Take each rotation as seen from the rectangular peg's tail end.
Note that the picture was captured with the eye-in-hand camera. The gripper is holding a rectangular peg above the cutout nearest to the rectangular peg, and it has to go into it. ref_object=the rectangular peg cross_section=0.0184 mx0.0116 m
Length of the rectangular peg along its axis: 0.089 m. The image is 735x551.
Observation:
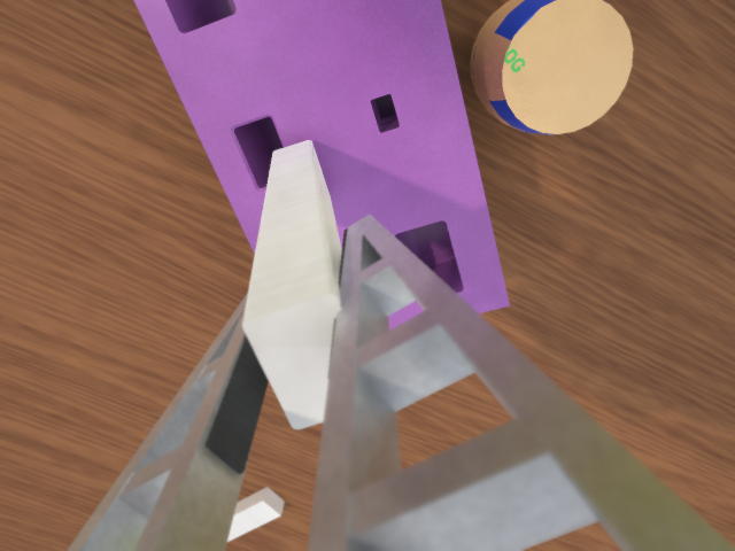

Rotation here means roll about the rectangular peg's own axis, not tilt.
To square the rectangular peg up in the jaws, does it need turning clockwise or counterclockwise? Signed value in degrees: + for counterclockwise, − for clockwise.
+19

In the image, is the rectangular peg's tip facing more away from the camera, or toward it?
Away

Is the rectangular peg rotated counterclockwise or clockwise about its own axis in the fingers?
Clockwise
